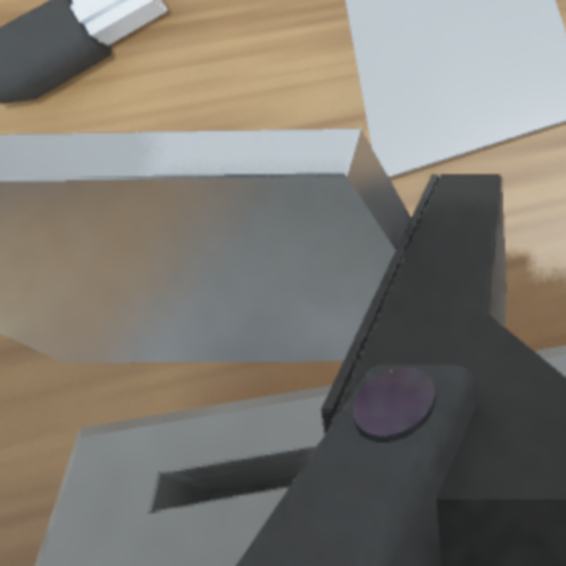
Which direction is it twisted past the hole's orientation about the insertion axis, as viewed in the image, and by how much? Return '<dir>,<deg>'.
clockwise,9
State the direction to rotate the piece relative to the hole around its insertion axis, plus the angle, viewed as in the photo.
counterclockwise, 9°
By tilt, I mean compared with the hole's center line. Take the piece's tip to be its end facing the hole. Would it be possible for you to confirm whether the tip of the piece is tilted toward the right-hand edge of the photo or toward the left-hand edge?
It is tilted toward the right-hand edge.
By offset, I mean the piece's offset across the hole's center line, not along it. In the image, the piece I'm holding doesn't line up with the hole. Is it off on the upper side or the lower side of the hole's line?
upper
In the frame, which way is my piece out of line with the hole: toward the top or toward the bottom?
top
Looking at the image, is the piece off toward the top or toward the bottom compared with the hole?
It's off toward the top of the image.
